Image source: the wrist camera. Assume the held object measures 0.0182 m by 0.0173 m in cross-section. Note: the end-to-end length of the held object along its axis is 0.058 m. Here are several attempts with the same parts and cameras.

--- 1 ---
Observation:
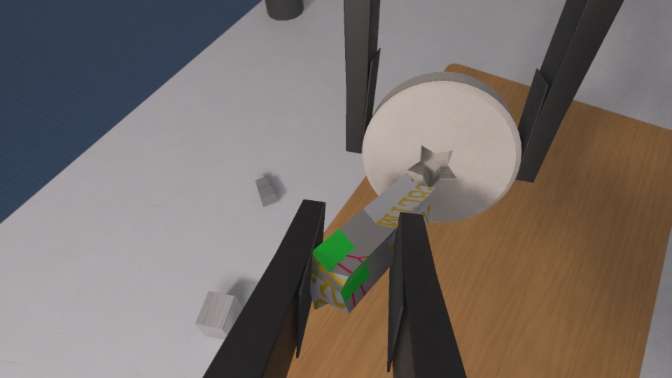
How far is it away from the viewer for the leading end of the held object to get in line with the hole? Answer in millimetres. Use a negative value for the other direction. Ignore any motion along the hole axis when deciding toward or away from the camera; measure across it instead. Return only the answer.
-1.9
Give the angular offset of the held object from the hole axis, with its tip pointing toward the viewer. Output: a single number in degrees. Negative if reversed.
-3
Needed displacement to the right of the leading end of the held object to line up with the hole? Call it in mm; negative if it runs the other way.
5.9

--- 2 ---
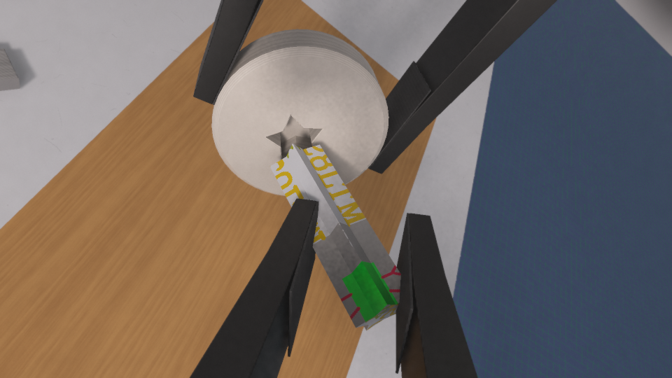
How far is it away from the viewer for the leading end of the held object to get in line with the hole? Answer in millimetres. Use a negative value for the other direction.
-2.4
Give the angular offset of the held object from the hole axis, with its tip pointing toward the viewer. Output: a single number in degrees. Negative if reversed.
16
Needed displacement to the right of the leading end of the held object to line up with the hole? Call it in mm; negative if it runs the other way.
0.5

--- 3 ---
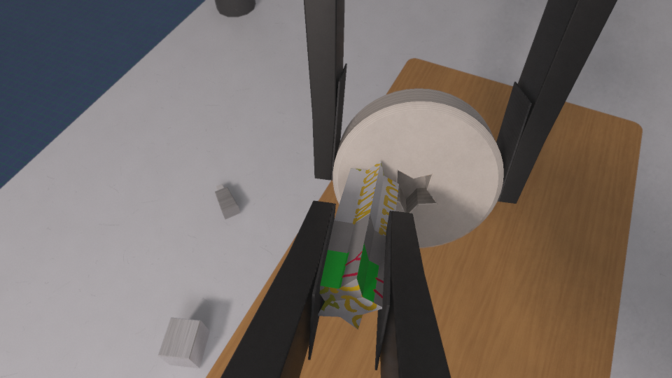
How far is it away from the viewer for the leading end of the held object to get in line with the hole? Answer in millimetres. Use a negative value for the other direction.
4.5
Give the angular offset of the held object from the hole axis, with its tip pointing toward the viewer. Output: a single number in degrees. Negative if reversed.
2
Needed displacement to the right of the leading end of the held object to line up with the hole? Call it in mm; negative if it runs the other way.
14.0
